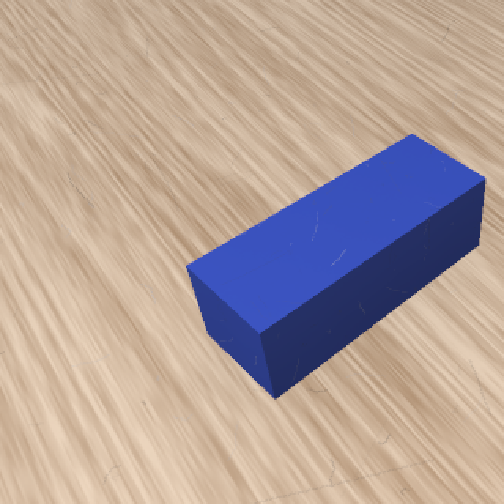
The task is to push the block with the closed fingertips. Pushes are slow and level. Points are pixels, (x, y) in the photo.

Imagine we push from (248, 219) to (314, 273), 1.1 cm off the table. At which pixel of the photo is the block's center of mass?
(349, 254)

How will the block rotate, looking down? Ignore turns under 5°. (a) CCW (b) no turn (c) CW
a
